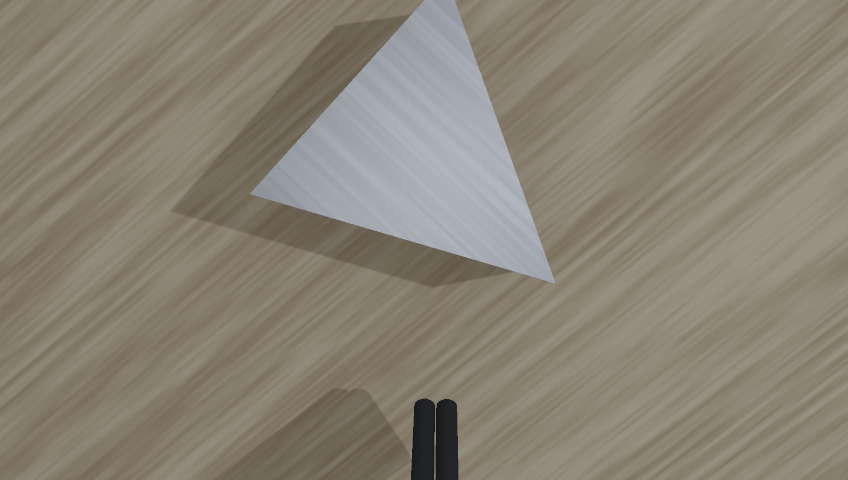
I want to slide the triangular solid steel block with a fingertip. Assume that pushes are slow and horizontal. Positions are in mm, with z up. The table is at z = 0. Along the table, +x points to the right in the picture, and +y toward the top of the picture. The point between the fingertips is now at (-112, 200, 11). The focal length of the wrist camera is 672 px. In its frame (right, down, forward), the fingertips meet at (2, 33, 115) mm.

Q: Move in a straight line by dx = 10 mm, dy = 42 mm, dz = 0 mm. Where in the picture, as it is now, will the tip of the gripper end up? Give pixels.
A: (496, 189)

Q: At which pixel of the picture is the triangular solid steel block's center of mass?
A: (418, 155)

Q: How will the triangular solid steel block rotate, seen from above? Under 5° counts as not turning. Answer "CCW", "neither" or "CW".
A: CCW
